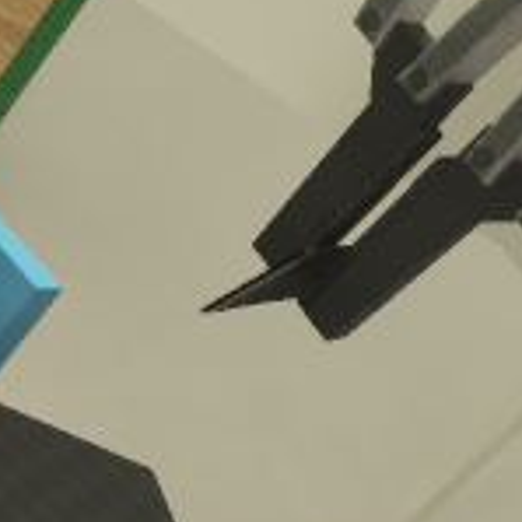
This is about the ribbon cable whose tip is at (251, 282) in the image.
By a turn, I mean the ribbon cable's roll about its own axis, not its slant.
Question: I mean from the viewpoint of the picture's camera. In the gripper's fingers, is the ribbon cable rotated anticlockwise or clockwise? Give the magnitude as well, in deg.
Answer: 15° clockwise
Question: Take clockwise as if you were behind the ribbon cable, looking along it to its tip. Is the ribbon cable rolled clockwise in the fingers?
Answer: No
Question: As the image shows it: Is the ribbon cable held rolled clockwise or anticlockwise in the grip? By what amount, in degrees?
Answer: 15° clockwise
